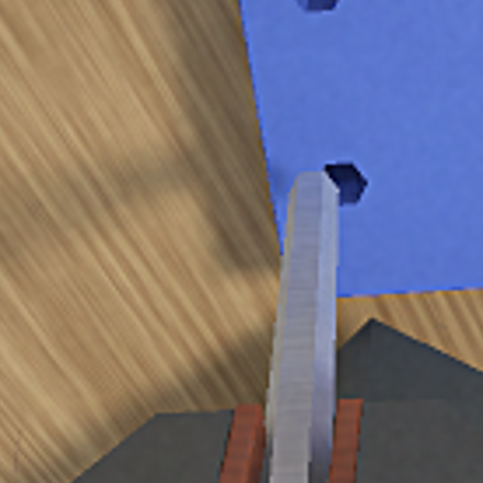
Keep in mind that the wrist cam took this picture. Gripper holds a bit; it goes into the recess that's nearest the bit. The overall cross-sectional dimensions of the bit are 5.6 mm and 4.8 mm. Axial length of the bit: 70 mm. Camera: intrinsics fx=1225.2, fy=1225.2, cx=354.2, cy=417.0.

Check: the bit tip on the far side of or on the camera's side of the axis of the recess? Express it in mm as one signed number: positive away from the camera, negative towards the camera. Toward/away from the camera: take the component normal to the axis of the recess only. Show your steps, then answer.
Leading end at (313, 190), recess at (341, 184)
Gap along the axis ≈ 6.4 mm
Pushed straight in, it lands at (318, 164)
Its miss has a component of 15.9 px towards the camera
Scale that way ≈ 7.77 px/mm
Offset = 15.9 / 7.77 = 2.0 mm
Final answer: -2.0

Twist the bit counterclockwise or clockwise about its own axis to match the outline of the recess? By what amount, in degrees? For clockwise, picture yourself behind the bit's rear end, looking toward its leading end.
0°

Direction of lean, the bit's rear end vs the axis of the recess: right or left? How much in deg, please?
right, 3°

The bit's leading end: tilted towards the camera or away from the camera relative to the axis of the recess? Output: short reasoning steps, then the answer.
If it were straight, the bit would be seen about 28° from end-on
It's seen about 24° from end-on
Its rear end leans 28 - 24 = 4° towards the camera, so its leading end points away from the camera
Final answer: away

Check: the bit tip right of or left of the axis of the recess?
left

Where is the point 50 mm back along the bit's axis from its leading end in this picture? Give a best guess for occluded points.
(297, 451)

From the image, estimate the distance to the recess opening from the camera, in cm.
14.6 cm

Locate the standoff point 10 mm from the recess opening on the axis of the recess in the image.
(335, 226)

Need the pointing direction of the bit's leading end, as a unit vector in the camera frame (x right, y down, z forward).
[0.00, -0.56, 0.83]

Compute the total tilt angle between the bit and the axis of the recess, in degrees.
5°
